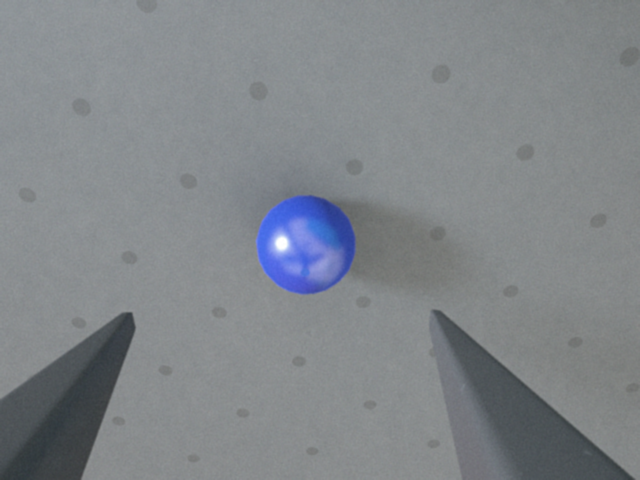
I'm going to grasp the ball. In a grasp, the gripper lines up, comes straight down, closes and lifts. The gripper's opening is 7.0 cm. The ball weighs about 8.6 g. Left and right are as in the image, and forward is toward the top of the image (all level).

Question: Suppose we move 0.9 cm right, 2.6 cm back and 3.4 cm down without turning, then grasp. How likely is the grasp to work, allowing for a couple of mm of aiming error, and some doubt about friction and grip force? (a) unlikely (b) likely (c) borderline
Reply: a
